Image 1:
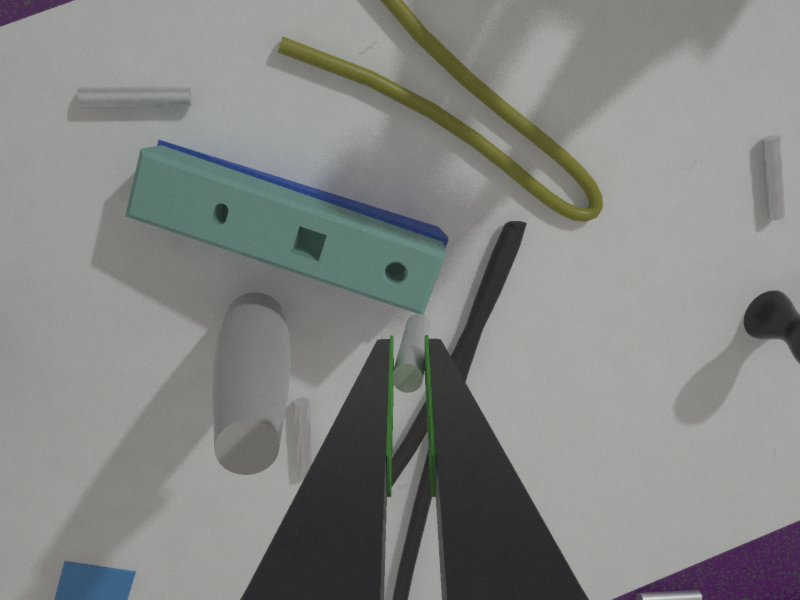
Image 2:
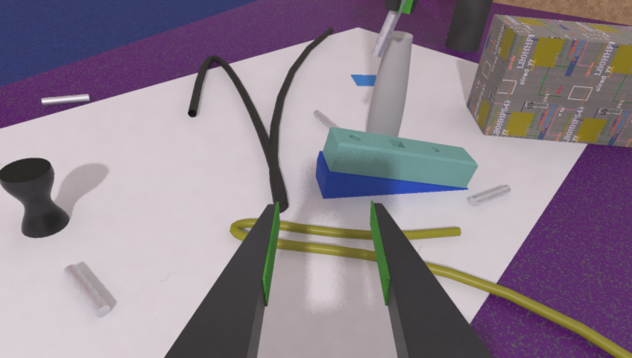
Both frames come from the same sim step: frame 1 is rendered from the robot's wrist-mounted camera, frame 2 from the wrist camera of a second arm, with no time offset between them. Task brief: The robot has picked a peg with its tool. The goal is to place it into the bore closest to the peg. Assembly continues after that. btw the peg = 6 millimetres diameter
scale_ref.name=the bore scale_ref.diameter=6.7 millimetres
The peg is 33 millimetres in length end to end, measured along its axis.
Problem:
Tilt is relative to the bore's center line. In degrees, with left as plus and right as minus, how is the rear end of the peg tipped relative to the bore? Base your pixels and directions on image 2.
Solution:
-4.2°

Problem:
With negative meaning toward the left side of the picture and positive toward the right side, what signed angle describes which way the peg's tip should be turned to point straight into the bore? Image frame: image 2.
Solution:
+4.2°

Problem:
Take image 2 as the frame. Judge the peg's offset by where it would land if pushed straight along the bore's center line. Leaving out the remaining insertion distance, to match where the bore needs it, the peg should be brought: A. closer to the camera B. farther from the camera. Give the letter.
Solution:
B

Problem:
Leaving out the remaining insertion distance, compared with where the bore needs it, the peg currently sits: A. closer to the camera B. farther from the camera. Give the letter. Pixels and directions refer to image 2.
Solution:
A

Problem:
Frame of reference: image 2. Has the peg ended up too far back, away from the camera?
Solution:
No

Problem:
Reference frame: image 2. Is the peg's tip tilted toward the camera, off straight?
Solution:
Yes.

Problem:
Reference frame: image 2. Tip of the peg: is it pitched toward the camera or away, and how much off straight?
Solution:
Toward, 2.8°

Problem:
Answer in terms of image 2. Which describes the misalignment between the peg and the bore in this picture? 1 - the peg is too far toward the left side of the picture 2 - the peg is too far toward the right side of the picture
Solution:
1

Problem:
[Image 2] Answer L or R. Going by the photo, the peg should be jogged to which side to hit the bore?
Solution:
R
